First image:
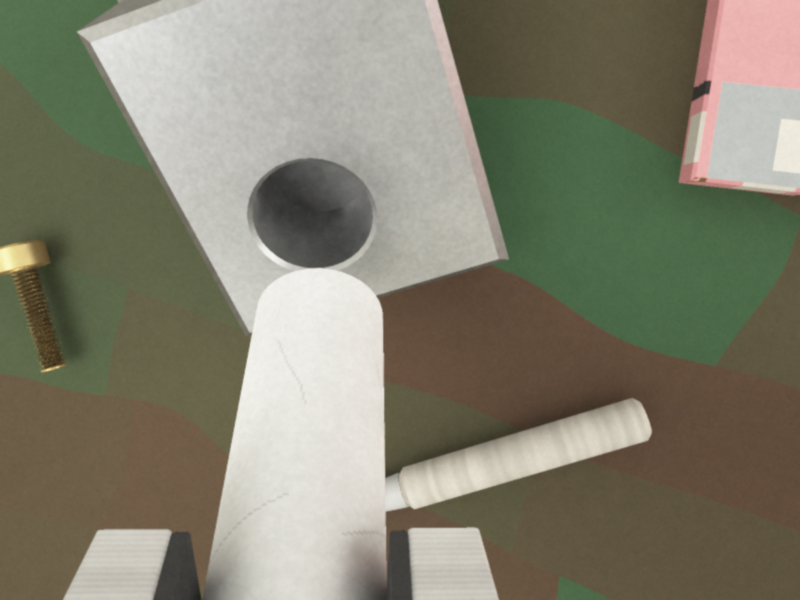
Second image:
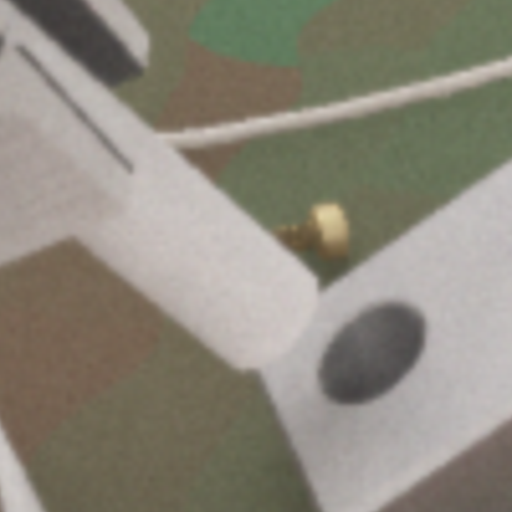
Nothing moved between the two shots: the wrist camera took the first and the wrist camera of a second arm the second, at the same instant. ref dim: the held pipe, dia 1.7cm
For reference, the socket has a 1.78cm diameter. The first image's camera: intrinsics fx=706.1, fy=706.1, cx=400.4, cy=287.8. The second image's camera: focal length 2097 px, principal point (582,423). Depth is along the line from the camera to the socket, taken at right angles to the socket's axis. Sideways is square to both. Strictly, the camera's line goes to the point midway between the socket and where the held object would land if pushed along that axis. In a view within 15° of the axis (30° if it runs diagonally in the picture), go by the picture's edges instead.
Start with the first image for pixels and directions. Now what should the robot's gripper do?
Swing the held pipe's back end 8 degrees toward the viewer, pivoting on its tip. Move the held pipe 3 mm to the left and 7 mm toward the viewer. Then slide it straight in.
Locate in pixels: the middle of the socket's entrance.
(312,219)
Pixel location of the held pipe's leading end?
(320,317)
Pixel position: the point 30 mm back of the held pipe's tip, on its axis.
(303,513)
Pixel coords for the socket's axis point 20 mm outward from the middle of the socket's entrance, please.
(302,292)
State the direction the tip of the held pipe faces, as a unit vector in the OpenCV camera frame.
[-0.03, -0.65, 0.76]
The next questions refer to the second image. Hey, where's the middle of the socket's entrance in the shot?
(369,351)
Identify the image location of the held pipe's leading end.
(270,318)
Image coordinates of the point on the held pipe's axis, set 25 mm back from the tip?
(148,214)
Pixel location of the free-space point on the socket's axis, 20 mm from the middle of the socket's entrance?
(296,267)
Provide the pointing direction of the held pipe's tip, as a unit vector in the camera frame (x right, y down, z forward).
[0.54, 0.51, 0.66]
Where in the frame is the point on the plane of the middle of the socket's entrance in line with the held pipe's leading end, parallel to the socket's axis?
(323,377)
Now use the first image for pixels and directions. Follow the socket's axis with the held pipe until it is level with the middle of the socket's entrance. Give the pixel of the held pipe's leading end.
(325,263)
